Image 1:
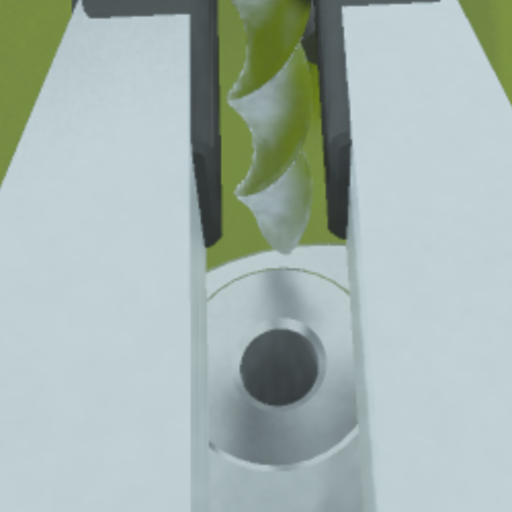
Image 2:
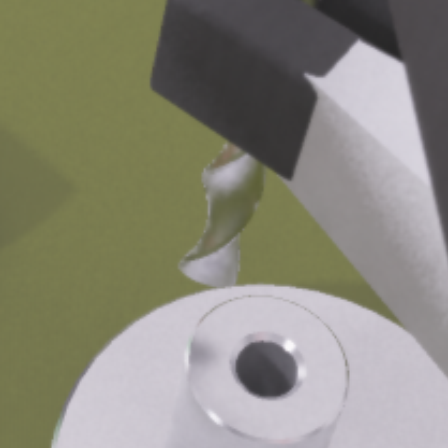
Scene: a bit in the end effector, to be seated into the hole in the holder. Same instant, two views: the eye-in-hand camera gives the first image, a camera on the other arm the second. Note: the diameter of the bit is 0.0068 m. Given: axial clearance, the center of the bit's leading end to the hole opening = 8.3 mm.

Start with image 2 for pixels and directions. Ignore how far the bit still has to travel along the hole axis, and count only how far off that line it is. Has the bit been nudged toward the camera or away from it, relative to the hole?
Away from it
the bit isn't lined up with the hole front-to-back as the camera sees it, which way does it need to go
forward, toward the camera
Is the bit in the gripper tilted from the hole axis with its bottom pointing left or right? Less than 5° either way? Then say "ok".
ok
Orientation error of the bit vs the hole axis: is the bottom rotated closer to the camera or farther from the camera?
Closer
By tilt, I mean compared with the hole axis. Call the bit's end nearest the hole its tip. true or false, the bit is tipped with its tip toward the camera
true
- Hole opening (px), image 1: [279, 363]
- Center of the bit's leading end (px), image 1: [275, 221]
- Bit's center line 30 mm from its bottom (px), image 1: [268, 55]
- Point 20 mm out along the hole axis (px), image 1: [266, 276]
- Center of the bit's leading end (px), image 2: [207, 273]
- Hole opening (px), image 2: [267, 365]
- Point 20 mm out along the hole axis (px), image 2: [295, 270]
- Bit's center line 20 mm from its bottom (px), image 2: [236, 167]
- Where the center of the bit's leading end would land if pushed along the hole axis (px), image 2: [198, 312]
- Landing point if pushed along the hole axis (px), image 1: [279, 259]
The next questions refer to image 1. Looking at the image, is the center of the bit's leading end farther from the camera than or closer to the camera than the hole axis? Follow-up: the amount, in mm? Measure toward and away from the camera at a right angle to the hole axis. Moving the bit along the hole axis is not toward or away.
Farther, 10 mm
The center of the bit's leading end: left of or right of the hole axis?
Right
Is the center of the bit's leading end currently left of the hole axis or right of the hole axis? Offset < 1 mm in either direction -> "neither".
Right
